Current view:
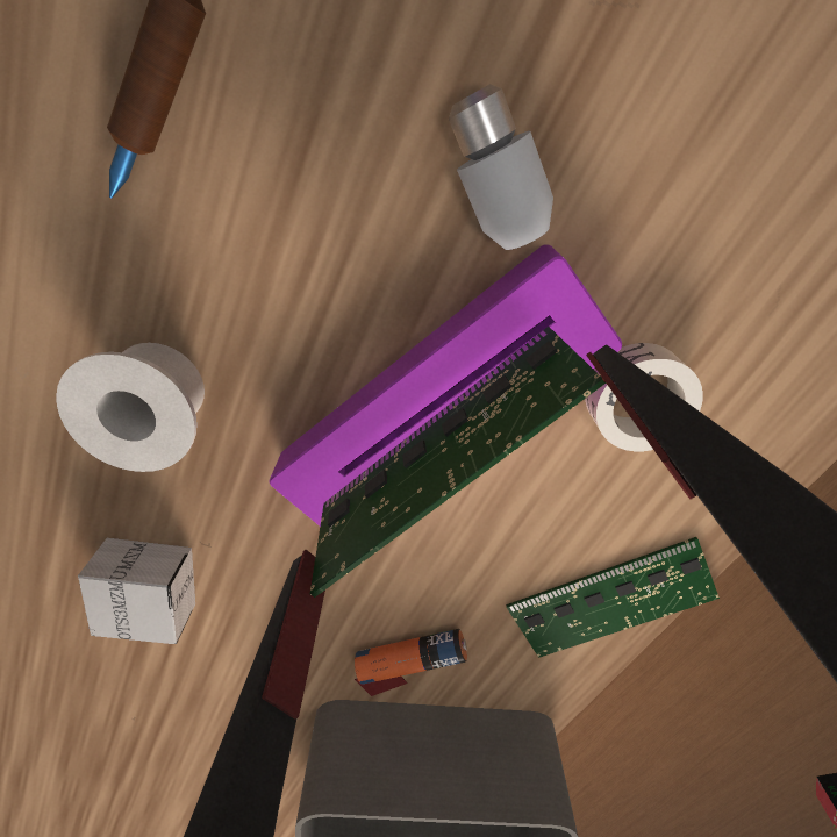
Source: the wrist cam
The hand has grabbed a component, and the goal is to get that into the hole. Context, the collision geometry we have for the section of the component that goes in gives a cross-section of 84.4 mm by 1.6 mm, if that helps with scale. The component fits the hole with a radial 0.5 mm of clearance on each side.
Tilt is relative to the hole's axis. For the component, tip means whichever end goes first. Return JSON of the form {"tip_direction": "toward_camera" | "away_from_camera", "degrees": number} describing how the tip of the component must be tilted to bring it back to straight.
{"tip_direction": "toward_camera", "degrees": 3}
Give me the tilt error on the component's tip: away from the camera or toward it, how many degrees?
Away from the camera, 3°
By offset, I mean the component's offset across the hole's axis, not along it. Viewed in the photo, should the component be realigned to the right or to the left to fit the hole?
Right
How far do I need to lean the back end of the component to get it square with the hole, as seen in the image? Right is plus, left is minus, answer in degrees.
-5°
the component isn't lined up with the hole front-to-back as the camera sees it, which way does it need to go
back, away from the camera
